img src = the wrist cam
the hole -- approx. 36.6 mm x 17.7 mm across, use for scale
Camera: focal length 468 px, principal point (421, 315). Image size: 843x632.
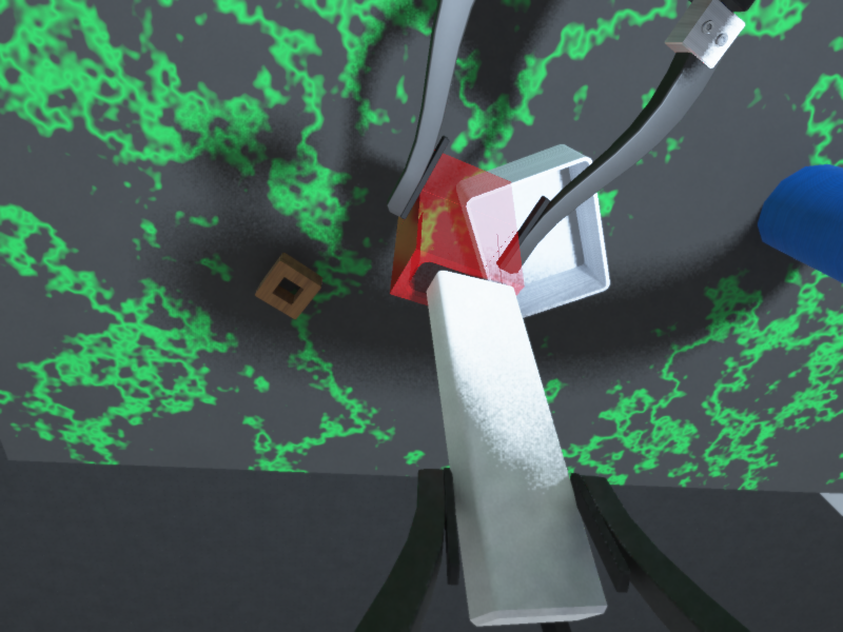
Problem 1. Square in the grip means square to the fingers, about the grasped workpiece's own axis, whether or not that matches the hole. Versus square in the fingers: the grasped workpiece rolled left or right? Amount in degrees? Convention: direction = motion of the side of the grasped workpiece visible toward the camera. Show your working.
Across its tip, its midline runs from (434, 280) to (503, 295)
Square in the fingers, that would run from (431, 290) to (507, 286)
So it's rolled about 21° right
Answer: right, 21°
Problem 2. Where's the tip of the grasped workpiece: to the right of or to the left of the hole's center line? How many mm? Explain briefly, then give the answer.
Tip at (469, 288), hole at (455, 290)
Gap along the axis ≈ 5.4 mm
Pushed straight in, it lands at (469, 277)
Its miss has a component of 13.9 px right
Scale that way ≈ 2.52 px/mm
Offset = 13.9 / 2.52 = 5.5 mm
Answer: right, 5.5 mm
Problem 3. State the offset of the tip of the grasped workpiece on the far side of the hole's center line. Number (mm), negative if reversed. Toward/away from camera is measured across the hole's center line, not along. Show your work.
Tip at (469, 288), hole at (455, 290)
Gap along the axis ≈ 5.4 mm
Pushed straight in, it lands at (469, 277)
Its miss has a component of 12.2 px to the near side
Scale that way ≈ 1.7 px/mm
Offset = 12.2 / 1.7 = 7.2 mm
Answer: -7.2
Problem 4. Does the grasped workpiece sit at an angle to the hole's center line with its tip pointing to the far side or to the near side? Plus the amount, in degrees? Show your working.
If it were straight, the grasped workpiece would be seen about 48° from end-on
It's seen about 48° from end-on
Its rear end leans 48 - 48 = 0°
Answer: 0°
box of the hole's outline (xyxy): [405, 262, 506, 315]
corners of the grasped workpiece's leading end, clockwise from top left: (440, 270), (510, 286), (496, 304), (428, 289)
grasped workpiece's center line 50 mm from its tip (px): (494, 403)
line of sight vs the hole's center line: 48°
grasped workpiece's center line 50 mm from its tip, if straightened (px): (473, 404)
